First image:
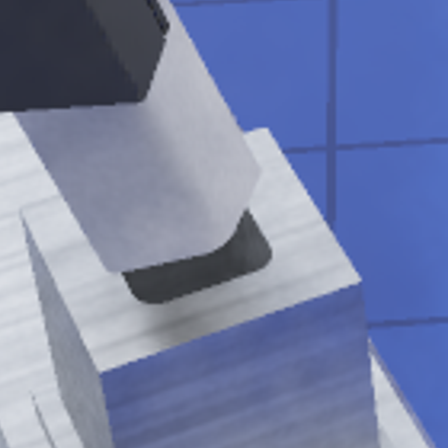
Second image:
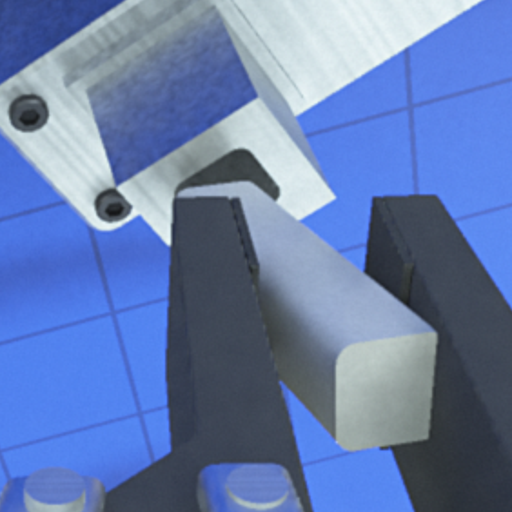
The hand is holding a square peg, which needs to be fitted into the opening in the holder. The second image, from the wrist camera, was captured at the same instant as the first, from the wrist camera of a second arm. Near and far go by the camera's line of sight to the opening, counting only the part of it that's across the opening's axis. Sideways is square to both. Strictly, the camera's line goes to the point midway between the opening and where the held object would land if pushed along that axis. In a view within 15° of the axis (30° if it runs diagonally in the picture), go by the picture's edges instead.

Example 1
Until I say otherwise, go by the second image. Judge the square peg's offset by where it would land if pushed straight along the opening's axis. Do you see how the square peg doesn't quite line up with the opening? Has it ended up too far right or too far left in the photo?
It's ended up too far left.

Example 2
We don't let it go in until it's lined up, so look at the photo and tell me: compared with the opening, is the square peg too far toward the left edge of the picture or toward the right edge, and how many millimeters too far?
Toward the left edge, 3 mm

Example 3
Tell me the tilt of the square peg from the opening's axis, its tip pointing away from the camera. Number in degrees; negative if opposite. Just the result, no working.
18

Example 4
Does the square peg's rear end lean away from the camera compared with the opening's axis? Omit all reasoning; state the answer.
No

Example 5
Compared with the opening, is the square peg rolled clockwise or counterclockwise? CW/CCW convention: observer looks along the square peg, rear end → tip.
Clockwise

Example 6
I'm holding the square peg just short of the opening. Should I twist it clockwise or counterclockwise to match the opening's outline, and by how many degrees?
Counterclockwise, 36 degrees.

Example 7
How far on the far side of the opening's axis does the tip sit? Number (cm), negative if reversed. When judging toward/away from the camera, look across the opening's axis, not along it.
0.0

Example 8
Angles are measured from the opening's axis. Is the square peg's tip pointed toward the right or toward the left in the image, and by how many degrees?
Toward the left, 11°
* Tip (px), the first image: x=183, y=218
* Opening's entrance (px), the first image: x=186, y=243
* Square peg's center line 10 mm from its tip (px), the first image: x=124, y=114
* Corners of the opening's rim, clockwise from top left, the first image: x=95, y=223, x=230, y=178, x=280, y=263, x=140, y=311
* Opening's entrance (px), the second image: x=227, y=192
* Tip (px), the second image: x=216, y=227
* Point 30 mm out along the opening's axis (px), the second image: x=296, y=359
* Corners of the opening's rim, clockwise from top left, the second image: x=168, y=190, x=244, y=142, x=286, y=195, x=212, y=240
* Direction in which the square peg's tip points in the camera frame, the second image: [-0.20, -0.30, 0.93]
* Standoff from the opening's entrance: 0.5 cm
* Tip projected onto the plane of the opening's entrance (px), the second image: x=207, y=201
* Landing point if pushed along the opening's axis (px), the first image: x=192, y=266
